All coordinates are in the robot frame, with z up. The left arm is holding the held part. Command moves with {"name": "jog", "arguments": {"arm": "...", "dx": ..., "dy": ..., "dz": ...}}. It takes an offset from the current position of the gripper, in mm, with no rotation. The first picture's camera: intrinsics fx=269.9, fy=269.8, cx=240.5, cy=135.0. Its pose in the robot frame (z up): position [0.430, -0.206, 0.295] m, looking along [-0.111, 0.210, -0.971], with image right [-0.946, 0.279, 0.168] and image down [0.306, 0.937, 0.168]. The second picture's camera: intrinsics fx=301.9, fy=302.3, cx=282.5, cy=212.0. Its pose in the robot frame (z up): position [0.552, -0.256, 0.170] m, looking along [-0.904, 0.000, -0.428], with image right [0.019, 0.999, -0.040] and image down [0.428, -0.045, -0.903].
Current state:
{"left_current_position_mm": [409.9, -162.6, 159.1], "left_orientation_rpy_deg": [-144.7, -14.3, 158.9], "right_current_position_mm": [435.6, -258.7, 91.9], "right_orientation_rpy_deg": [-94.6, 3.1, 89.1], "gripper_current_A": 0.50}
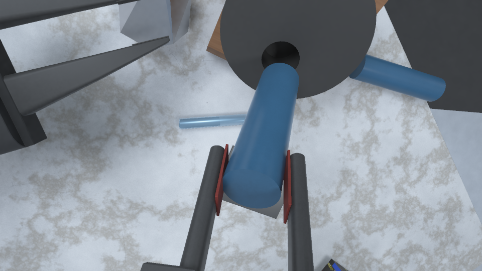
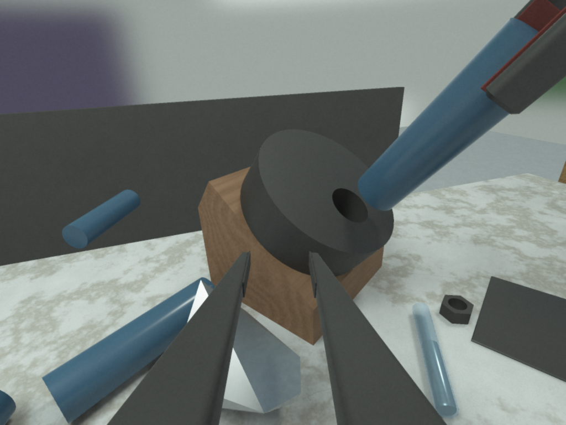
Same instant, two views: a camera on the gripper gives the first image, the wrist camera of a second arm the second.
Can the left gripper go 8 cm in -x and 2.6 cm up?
{"name": "jog", "arguments": {"arm": "left", "dx": -80.0, "dy": 0.0, "dz": 26.0}}

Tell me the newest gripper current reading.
0.50 A

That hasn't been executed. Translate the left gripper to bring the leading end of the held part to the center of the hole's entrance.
{"name": "jog", "arguments": {"arm": "left", "dx": -8.6, "dy": -14.9, "dz": -12.4}}
